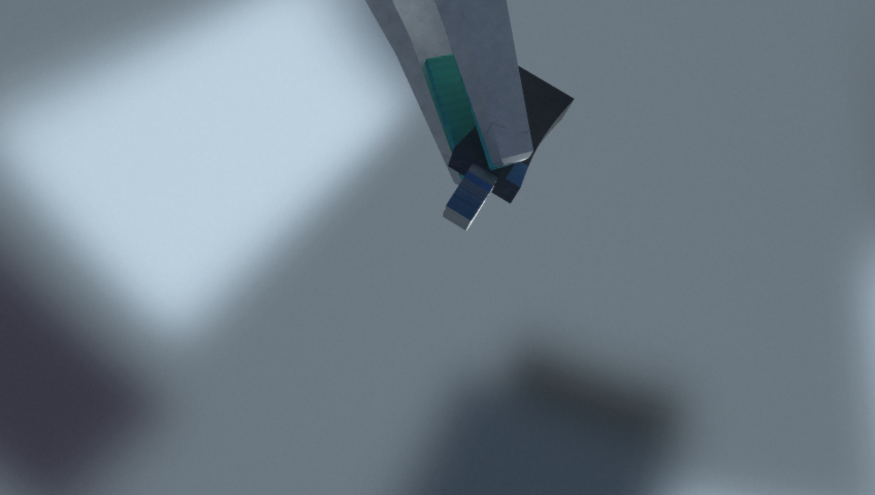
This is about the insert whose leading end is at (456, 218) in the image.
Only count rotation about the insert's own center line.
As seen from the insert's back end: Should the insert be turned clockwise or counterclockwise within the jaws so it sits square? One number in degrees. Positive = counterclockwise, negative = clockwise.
19.0

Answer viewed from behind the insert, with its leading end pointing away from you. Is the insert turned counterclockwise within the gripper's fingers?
no

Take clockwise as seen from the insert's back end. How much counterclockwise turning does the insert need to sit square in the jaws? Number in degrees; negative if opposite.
19.0

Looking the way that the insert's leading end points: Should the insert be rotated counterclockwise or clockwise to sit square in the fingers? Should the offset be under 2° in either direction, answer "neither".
counterclockwise
